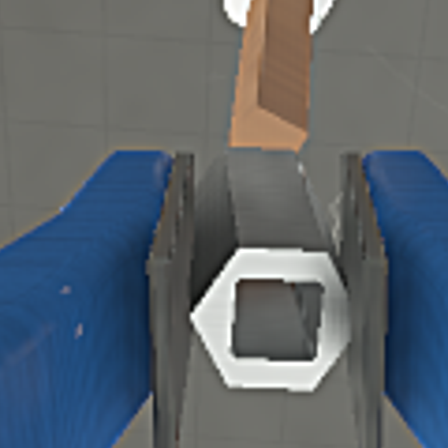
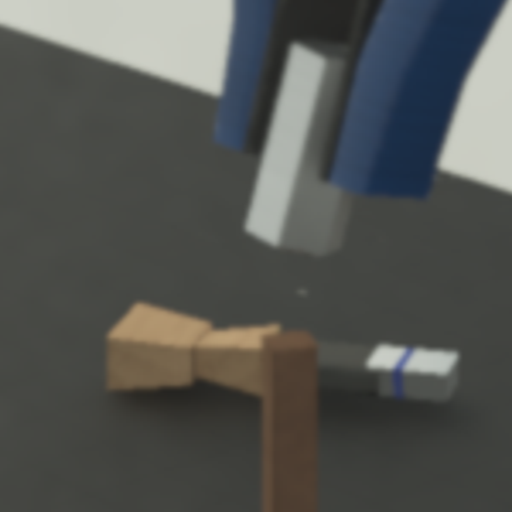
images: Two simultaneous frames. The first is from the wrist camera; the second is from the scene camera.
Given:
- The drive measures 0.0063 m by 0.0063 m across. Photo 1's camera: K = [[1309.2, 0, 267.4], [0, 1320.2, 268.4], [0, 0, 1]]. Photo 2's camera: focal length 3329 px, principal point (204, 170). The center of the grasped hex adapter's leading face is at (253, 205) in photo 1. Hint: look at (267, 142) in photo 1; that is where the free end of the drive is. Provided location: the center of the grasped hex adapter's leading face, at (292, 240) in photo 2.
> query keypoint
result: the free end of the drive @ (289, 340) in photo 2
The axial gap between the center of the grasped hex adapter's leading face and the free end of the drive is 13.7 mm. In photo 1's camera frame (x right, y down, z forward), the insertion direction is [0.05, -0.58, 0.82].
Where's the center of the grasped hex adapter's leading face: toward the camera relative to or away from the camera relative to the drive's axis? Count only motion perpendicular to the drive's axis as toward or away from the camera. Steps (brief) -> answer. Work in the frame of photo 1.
Photo 1: leading end at (253, 205), drive at (267, 142)
Photo 2: leading end at (292, 240), drive at (289, 340)
Let g be the gap along the axis, d the offset away from photo 1's camera, and s the offset to the right in photo 1
s ≈ -0.7 mm
In photo 1 it looks 5.9 mm out along the axis: 0.5 g + 0.87 d = 5.9
In photo 2 it looks 13.2 mm out along the axis: 0.94 g - 0.22 d - 0.27 s = 13.2
Solving: g = 13.6 mm, d = -1.0 mm
=> toward
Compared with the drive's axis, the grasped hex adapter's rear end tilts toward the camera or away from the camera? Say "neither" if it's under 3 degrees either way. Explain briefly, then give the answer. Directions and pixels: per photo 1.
If it were straight, the grasped hex adapter would be seen about 33° from end-on
It's seen about 20° from end-on
Its rear end leans 33 - 20 = 13° toward the camera, so its leading end points away from the camera
=> toward
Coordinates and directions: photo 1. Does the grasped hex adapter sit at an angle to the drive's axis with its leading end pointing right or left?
left
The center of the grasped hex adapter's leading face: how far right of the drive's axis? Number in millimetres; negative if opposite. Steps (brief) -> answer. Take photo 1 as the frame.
Leading end at (253, 205), drive at (267, 142)
Gap along the axis ≈ 13.7 mm
Pushed straight on, it lands at (261, 133)
Its miss has a component of 7.2 px left
Scale that way ≈ 9.67 px/mm
Offset = 7.2 / 9.67 = 0.7 mm
=> -0.7
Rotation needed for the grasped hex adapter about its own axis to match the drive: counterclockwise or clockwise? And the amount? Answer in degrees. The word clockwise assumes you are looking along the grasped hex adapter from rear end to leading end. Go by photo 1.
clockwise, 25 degrees
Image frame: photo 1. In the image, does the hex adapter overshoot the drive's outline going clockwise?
No.
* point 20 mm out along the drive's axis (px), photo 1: (257, 253)
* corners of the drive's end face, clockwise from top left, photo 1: (255, 105), (309, 133), (278, 179), (226, 151)
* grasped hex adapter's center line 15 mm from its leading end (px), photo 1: (265, 264)
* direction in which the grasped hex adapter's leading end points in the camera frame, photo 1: [-0.08, -0.38, 0.92]
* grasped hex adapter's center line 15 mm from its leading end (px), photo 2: (320, 134)
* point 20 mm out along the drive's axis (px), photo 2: (290, 198)
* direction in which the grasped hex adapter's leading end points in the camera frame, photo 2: [-0.24, 0.94, 0.23]
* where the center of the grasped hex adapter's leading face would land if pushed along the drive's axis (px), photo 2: (292, 336)
